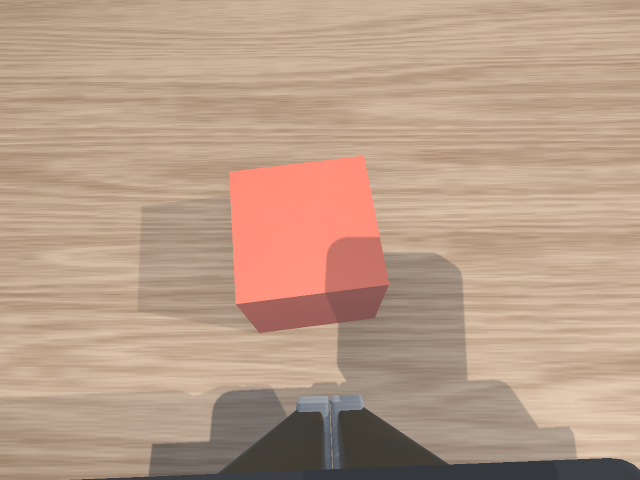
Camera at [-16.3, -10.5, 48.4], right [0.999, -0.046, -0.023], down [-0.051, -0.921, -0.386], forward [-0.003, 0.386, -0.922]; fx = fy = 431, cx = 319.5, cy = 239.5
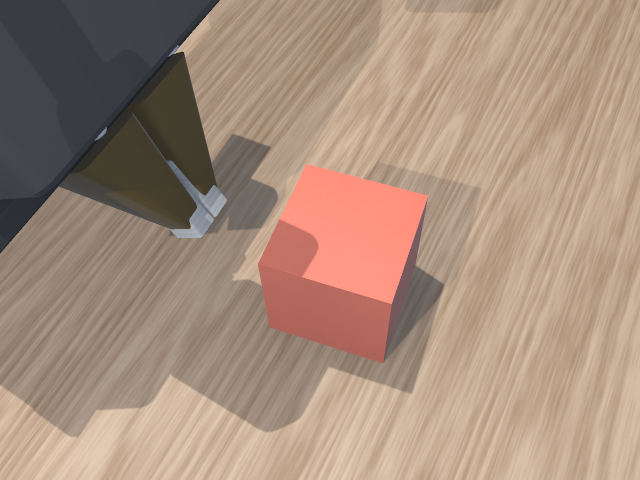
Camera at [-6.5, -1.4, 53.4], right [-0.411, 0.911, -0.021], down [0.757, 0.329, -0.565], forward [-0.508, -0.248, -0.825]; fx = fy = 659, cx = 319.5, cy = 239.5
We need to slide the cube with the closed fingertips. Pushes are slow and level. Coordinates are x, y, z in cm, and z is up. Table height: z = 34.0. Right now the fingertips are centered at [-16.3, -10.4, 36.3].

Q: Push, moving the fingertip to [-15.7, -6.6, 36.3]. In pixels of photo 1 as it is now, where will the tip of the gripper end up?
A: [341, 276]

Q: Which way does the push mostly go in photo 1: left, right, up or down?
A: up

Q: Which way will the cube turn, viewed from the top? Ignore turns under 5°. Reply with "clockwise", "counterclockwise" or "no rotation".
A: counterclockwise
